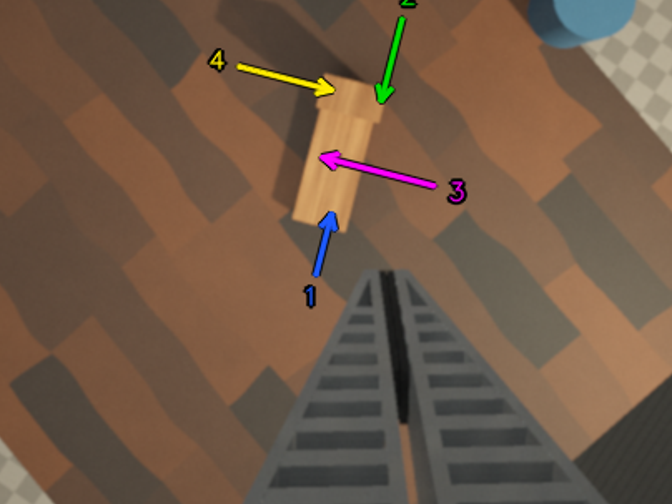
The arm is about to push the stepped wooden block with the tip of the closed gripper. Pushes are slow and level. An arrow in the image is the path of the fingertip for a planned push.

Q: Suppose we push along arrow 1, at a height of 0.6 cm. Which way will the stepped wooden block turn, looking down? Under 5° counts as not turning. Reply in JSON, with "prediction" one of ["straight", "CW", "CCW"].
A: {"prediction": "straight"}
